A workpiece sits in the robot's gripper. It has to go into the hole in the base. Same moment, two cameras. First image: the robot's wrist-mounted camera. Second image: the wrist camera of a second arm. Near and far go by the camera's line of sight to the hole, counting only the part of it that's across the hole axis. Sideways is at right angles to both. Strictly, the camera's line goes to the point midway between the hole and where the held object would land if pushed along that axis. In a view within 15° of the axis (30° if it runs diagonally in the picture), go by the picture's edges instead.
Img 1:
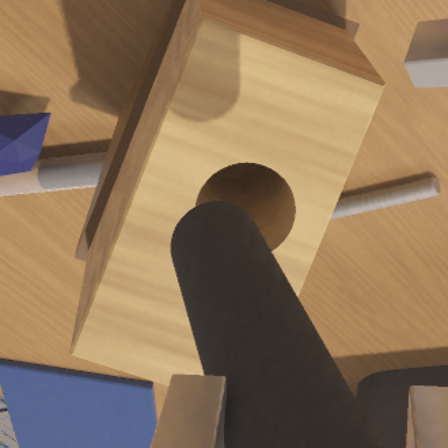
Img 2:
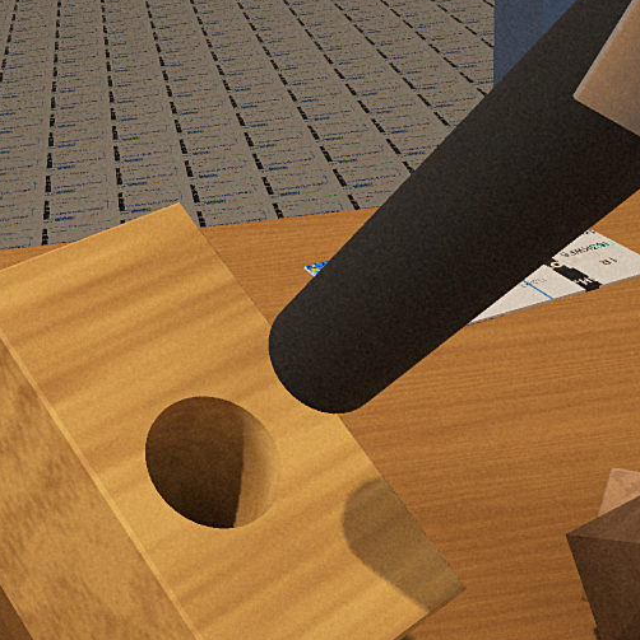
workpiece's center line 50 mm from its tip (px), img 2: (565, 136)
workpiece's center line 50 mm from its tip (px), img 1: (266, 368)
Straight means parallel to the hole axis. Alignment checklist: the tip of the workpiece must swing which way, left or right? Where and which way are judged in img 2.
right
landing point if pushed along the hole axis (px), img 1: (210, 195)
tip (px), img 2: (325, 354)
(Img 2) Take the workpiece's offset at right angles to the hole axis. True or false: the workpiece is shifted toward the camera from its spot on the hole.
False
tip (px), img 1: (215, 245)
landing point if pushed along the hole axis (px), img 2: (257, 441)
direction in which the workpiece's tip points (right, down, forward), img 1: [-0.18, -0.05, 0.98]
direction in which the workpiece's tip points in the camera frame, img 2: [-0.38, 0.46, 0.81]
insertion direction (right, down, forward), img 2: [-0.35, 0.57, 0.75]
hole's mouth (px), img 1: (245, 211)
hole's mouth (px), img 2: (214, 460)
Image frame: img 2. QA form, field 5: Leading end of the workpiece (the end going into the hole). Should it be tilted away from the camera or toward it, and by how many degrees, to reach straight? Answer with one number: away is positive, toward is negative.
-5.0°
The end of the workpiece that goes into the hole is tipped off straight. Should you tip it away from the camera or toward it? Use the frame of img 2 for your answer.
toward
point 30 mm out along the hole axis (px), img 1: (257, 278)
